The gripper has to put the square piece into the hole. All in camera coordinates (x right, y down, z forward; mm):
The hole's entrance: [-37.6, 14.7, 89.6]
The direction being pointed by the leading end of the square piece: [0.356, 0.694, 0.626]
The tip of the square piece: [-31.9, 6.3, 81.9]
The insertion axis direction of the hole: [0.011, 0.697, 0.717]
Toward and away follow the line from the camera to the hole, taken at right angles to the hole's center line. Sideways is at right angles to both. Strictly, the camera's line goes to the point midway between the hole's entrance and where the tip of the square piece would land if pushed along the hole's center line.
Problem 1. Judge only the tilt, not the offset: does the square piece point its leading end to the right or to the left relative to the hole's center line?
Right
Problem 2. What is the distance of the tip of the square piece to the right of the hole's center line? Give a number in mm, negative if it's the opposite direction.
5
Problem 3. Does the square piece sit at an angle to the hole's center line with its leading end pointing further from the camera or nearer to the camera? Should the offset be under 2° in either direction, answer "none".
Nearer
